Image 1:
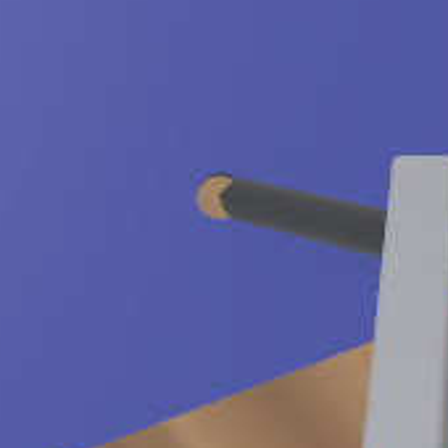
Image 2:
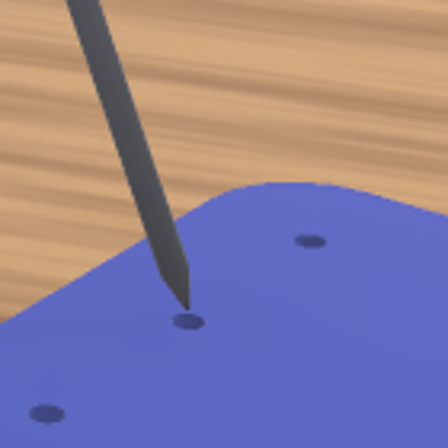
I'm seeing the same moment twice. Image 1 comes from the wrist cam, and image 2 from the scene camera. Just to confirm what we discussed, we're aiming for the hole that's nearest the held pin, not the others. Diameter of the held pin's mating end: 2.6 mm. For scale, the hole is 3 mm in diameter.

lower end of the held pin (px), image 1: (221, 195)
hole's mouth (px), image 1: (220, 195)
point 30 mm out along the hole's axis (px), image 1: (226, 143)
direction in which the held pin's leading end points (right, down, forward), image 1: [-0.43, -0.06, 0.90]
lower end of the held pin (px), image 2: (187, 309)
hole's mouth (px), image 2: (187, 321)
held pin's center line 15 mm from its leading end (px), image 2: (136, 159)
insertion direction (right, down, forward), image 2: [-0.02, 0.90, 0.43]
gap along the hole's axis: 1 mm
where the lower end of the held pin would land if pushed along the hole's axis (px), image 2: (186, 321)
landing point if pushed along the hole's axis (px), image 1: (221, 196)
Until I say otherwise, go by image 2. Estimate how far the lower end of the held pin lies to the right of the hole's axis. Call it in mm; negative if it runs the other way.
0
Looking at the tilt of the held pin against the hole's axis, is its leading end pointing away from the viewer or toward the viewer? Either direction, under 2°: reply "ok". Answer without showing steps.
away
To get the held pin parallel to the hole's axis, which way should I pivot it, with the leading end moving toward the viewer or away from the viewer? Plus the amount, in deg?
4° toward
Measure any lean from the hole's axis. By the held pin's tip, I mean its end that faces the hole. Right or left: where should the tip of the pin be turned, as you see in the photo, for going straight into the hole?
left
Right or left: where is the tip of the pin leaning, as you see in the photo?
right
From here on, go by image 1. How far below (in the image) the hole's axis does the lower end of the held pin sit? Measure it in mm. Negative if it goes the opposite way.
0
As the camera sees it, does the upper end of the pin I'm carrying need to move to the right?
No
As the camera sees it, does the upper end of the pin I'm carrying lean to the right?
Yes
